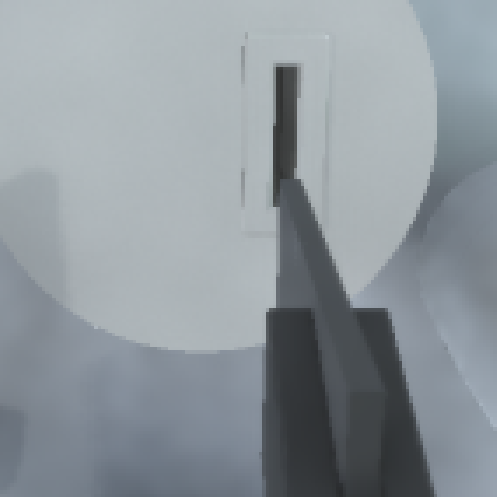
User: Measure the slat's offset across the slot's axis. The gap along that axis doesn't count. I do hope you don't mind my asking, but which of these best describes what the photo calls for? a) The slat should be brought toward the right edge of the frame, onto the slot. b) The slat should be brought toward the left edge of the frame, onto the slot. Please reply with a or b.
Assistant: a
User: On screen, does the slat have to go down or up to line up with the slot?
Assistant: Up
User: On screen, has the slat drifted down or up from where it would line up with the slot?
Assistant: Down
